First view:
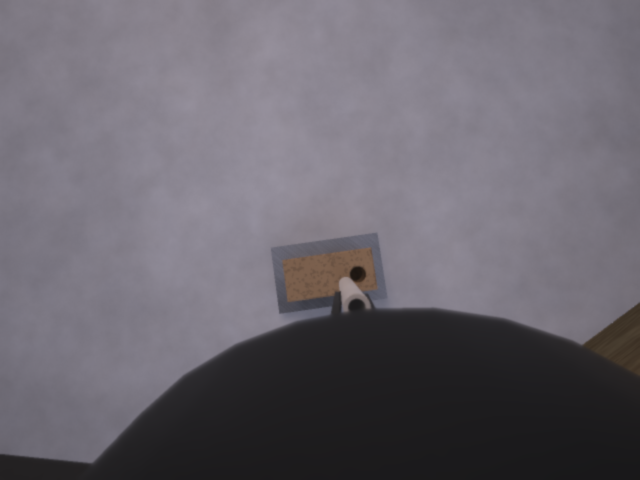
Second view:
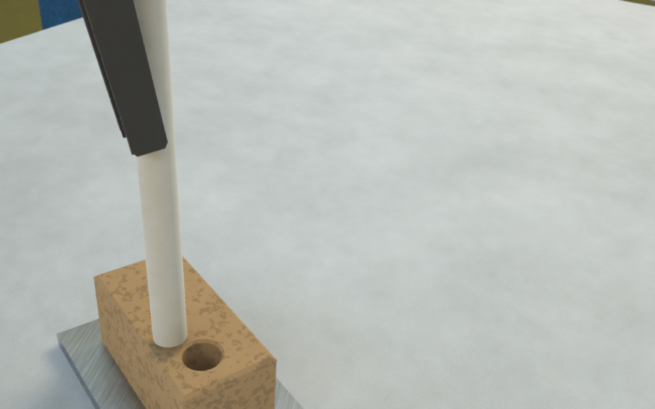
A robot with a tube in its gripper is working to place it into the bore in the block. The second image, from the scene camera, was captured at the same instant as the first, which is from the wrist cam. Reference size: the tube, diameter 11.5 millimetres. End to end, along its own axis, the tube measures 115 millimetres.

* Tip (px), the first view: [345, 284]
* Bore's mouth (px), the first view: [358, 274]
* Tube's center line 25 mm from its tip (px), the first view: [347, 286]
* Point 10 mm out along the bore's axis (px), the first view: [359, 275]
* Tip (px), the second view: [170, 336]
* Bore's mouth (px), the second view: [201, 354]
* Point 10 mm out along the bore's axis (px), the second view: [201, 332]
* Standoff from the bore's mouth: 2.5 mm
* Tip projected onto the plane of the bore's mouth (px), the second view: [170, 341]
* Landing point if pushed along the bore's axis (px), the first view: [345, 283]
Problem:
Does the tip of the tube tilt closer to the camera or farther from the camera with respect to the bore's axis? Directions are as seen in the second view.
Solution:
Closer
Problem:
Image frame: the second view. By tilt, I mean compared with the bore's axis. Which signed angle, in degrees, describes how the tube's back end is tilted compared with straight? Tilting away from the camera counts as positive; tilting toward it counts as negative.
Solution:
+3°
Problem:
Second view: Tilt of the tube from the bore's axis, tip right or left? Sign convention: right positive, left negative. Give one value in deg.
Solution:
1
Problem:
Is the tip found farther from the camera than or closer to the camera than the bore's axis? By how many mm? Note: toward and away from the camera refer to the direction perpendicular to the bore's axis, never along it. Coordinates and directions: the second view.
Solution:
7.7 mm farther
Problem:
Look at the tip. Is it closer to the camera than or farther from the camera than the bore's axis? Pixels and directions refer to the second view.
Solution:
Farther
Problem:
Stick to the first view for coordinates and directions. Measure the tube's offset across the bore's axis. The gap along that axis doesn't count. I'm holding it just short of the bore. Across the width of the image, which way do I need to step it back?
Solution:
To the right.
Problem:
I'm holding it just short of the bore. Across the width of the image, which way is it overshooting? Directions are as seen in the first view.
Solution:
To the left.
